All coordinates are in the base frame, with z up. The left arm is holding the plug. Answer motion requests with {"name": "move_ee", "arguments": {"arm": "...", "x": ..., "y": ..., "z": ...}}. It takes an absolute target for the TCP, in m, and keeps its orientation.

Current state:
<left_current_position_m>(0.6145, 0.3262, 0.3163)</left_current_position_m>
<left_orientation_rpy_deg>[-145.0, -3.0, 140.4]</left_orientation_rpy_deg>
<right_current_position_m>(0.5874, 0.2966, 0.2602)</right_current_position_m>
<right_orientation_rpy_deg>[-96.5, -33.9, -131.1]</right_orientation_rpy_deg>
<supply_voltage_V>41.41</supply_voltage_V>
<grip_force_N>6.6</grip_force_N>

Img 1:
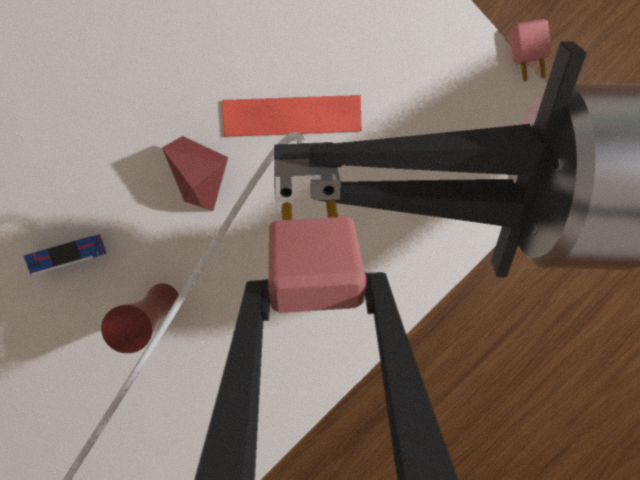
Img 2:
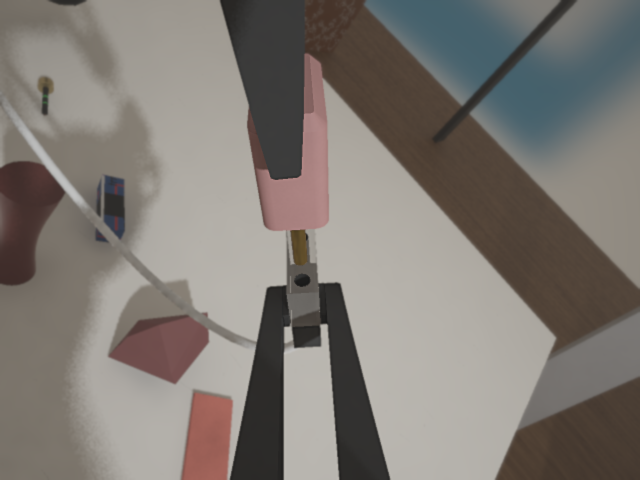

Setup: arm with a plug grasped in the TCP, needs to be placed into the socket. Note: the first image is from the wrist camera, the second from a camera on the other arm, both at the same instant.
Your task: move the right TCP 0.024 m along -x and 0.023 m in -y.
{"name": "move_ee", "arguments": {"arm": "right", "x": 0.5634, "y": 0.2736, "z": 0.2602}}
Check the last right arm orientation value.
[-96.5, -33.9, -131.1]
